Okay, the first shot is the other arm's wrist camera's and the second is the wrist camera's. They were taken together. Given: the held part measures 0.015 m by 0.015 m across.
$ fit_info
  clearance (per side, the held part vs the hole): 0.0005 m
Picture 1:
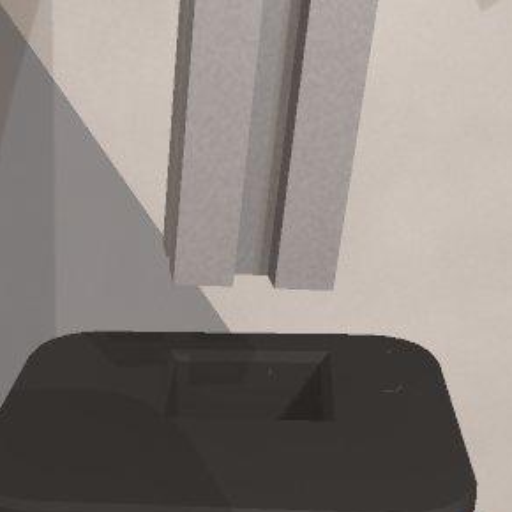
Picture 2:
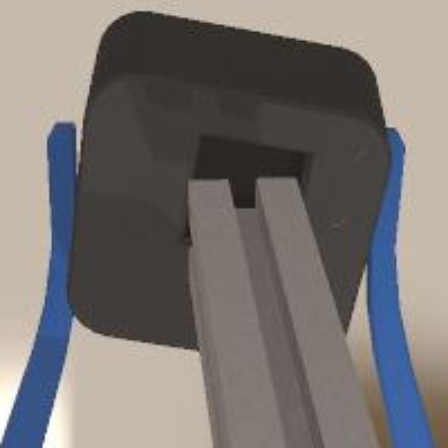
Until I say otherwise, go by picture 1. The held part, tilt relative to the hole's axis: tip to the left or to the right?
Left

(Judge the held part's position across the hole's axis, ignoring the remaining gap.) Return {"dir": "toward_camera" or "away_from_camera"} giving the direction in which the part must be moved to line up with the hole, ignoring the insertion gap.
{"dir": "toward_camera"}

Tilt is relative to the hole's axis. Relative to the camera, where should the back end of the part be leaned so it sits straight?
Toward the camera

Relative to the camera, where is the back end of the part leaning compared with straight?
Away from the camera

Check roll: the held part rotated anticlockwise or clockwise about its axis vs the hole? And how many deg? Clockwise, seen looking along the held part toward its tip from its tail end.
Anticlockwise, 9.6 deg

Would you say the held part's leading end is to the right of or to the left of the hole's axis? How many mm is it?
Left, 0.6 mm
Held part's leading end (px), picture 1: [242, 265]
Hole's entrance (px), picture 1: [245, 382]
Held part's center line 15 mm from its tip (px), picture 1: [260, 102]
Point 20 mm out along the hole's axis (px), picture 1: [250, 186]
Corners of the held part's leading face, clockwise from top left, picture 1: [162, 242], [303, 248], [333, 290], [173, 284]
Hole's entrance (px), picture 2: [243, 198]
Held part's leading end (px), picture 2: [241, 231]
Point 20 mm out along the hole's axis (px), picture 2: [244, 261]
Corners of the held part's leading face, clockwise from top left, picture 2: [188, 180], [295, 177], [291, 278], [189, 282]
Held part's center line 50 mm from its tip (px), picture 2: [282, 417]
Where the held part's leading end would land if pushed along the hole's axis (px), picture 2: [240, 194]
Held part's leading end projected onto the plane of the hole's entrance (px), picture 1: [240, 379]
